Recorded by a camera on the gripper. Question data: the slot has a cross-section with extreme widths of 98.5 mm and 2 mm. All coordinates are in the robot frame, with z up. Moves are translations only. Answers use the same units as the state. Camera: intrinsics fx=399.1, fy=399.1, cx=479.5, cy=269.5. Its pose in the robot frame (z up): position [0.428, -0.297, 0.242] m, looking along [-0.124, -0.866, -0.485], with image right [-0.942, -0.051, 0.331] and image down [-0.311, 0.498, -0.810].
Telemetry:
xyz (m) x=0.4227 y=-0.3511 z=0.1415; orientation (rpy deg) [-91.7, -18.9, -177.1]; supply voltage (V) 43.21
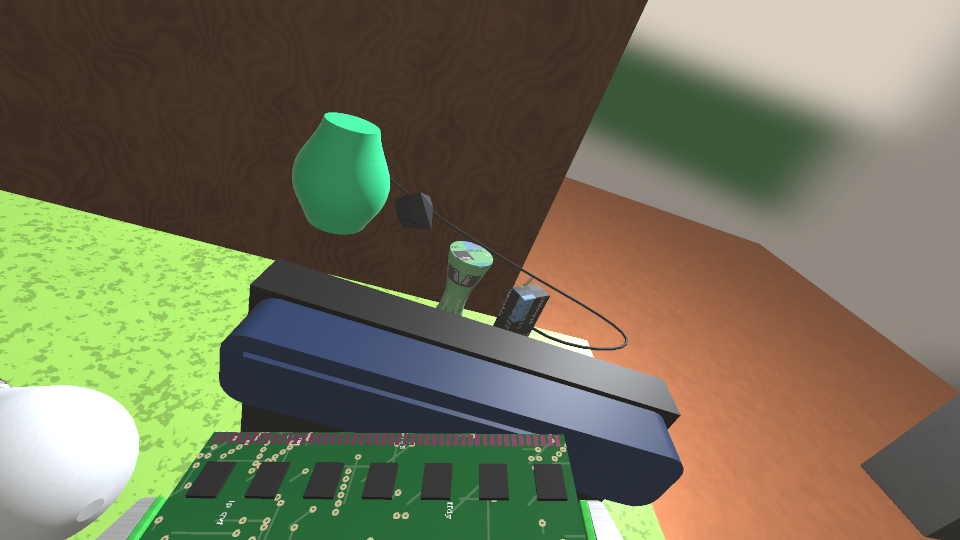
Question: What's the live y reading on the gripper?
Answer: -0.3511 m
